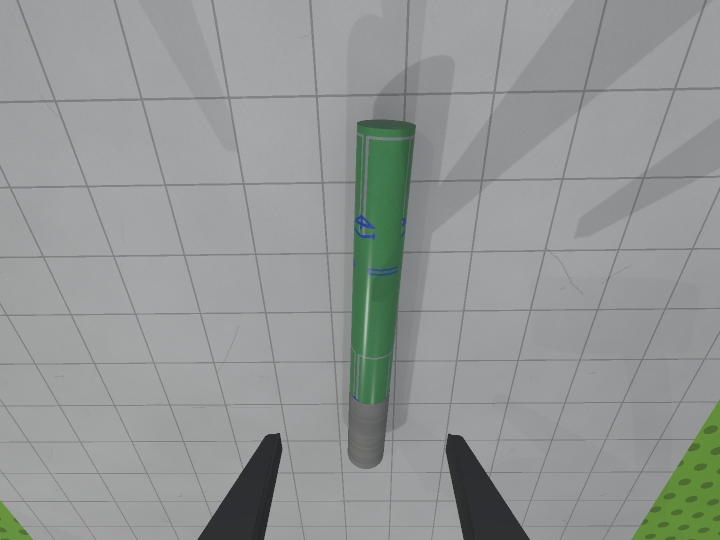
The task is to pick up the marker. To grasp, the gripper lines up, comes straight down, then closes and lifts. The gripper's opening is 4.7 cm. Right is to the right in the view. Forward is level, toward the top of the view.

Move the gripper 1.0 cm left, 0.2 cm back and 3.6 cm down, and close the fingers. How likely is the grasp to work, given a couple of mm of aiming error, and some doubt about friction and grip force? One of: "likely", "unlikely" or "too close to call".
too close to call
